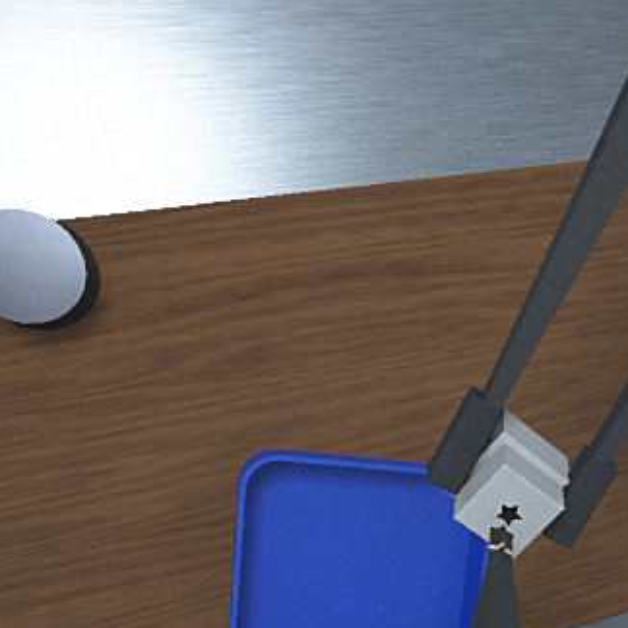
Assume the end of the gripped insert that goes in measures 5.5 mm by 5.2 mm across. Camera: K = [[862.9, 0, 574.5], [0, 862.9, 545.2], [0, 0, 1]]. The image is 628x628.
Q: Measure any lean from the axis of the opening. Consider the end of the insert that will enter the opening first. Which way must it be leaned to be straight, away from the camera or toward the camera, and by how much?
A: Away from the camera, 5°

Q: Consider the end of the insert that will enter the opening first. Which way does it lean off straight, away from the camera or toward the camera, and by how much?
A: Toward the camera, 5°

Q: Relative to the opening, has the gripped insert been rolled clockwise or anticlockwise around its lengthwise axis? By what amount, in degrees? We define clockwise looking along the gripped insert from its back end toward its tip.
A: anticlockwise, 20 degrees

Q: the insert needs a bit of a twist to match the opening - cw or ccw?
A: cw

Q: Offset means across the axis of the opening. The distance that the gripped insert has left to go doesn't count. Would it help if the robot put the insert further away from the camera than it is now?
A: No

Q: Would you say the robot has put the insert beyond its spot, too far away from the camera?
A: Yes

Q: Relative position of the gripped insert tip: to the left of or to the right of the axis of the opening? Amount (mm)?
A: left, 2.0 mm

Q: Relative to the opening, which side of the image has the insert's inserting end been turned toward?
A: Right

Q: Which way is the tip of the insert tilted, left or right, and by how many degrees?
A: Right, 2 degrees
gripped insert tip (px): (500, 533)
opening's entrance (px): (509, 514)
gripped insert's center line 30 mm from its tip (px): (496, 623)
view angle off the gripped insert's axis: 37 degrees
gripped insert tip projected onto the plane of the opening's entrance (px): (500, 530)
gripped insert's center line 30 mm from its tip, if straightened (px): (499, 613)
